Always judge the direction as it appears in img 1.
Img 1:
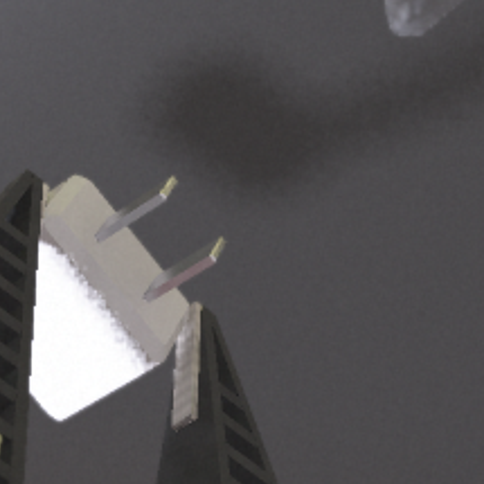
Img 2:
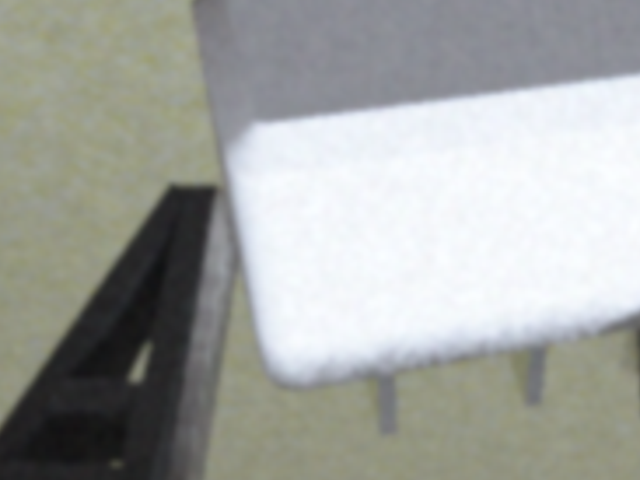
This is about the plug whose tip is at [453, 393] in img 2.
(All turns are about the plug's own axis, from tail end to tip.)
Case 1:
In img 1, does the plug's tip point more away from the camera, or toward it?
toward
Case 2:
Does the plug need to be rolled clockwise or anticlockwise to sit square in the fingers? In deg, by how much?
18 degrees anticlockwise
